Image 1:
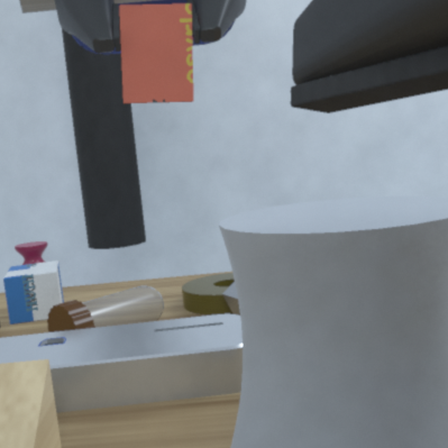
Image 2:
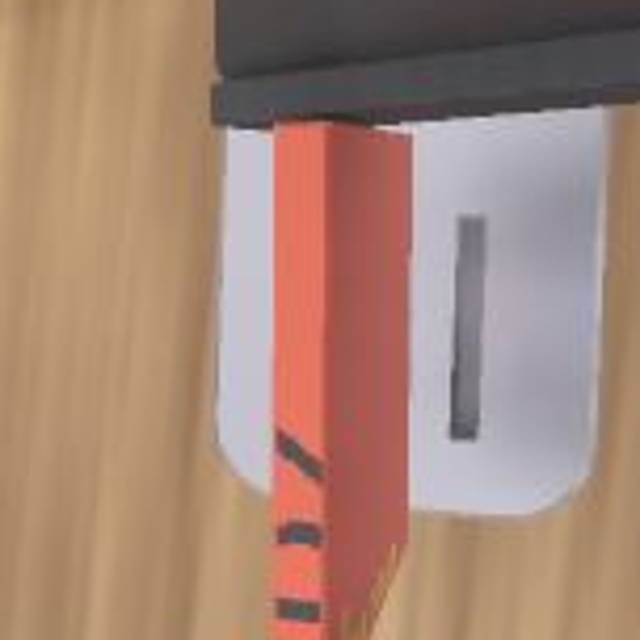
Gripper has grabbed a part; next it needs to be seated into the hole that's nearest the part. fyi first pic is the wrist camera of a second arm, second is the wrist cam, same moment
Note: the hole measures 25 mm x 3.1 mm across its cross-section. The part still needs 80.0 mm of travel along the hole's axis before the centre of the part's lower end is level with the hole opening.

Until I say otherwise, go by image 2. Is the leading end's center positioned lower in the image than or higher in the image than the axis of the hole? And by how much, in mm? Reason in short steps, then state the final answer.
Leading end at [391, 340], hole at [468, 328]
Gap along the axis ≈ 80.0 mm
Pushed straight in, it lands at [469, 309]
Its miss has a component of 19.5 px up in the image
Scale that way ≈ 9.04 px/mm
Offset = 19.5 / 9.04 = 2.2 mm
Answer: higher, 2.2 mm
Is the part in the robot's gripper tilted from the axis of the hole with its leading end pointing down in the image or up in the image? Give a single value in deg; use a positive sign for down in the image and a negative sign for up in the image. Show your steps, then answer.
Leading end at [391, 340]
30 mm back along its center line: [307, 432]
If it were straight, that would be at [309, 374]
The difference has a component of 57.8 px down in the image
At about 25.61 px/mm, that's 57.8 / 25.61 = 2.3 mm
Its tail end leans asin(2.3 / 30) = 4° that way, so its leading end points up in the image
Answer: -4
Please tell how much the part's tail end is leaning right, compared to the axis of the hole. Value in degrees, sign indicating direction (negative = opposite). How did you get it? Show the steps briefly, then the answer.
Leading end at [391, 340]
30 mm back along its center line: [307, 432]
If it were straight, that would be at [309, 374]
The difference has a component of 2.1 px left
At about 26.07 px/mm, that's 2.1 / 26.07 = 0.1 mm
Its tail end leans asin(0.1 / 30) = 0° that way
Answer: 0
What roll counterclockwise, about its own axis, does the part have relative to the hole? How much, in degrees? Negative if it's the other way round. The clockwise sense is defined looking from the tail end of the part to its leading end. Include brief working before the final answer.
Across its leading end, its midline runs from [373, 340] to [410, 341]
Matched to the hole, that would run from [373, 339] to [410, 341]
So it's rolled about 1° counterclockwise
Answer: 1
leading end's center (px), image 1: [158, 102]
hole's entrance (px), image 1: [188, 326]
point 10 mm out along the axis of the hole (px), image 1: [185, 300]
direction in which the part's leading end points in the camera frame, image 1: [0.03, 0.99, 0.16]
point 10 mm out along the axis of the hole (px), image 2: [462, 331]
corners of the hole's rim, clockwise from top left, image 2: [457, 215], [487, 215], [478, 442], [448, 440]
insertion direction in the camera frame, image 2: [0.36, 0.00, 0.93]
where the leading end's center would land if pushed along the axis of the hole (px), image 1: [182, 327]
